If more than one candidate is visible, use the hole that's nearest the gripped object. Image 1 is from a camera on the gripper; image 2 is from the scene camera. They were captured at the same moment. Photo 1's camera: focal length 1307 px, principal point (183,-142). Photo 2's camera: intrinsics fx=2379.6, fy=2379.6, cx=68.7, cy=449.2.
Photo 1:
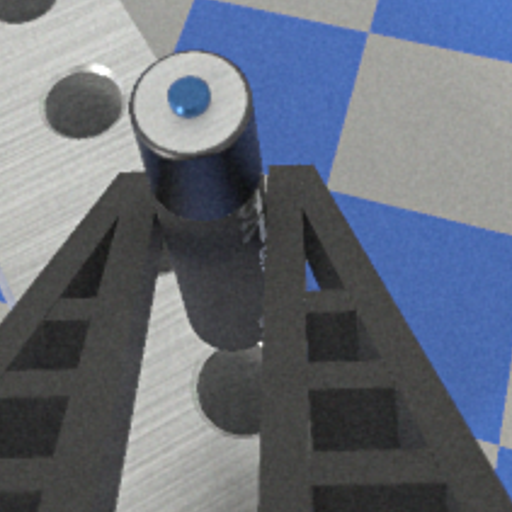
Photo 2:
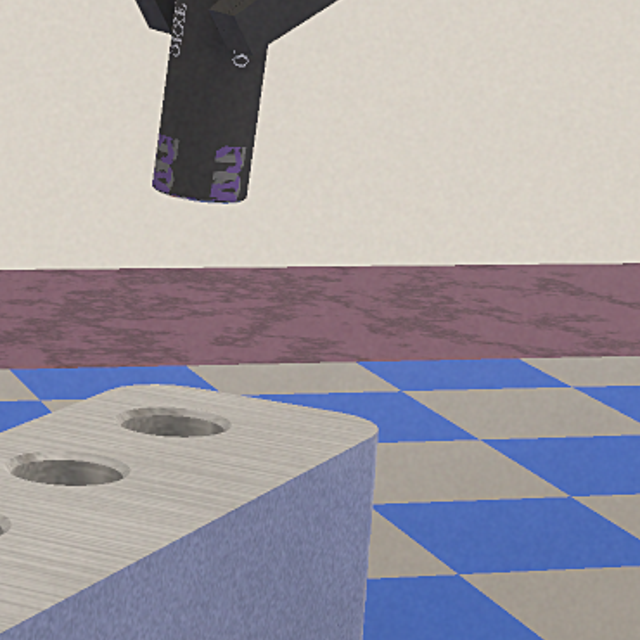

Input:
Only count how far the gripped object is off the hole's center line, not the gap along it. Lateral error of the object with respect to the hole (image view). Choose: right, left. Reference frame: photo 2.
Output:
Right

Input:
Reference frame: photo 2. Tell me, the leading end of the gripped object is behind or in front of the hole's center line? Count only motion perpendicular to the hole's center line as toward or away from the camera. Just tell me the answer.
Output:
Behind

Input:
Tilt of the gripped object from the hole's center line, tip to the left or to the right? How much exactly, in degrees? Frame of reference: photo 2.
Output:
4.5° left

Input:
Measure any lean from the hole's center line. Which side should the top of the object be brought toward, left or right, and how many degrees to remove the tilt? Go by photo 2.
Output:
Left, 4.5°

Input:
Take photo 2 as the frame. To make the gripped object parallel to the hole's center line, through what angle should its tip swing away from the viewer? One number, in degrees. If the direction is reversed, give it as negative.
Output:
-0.1
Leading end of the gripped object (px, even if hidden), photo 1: (233,304)
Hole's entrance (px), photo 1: (243,385)
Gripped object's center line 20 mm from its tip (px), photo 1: (216,225)
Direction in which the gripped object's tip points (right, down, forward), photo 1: [0.11, 0.65, 0.75]
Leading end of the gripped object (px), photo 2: (198,194)
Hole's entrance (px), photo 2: (172,421)
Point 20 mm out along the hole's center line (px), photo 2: (182,246)
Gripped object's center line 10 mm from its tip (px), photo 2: (211,104)
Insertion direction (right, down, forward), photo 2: [-0.04, 0.96, 0.26]
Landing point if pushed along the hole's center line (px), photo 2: (186,420)
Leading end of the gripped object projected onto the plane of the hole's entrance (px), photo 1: (241,398)
